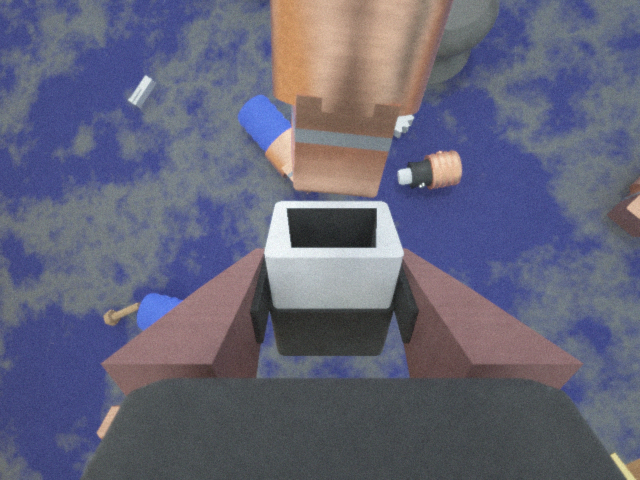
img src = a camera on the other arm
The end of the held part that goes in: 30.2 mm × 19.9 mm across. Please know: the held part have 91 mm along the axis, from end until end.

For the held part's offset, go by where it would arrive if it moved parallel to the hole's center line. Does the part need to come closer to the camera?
Yes.

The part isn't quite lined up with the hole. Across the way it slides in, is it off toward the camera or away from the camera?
away

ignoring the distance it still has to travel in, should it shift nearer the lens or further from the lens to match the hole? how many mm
nearer the lens, 7 mm

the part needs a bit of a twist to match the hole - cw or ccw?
ccw

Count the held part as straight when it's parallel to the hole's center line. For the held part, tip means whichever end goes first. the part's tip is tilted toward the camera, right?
no

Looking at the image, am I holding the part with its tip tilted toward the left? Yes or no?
Yes
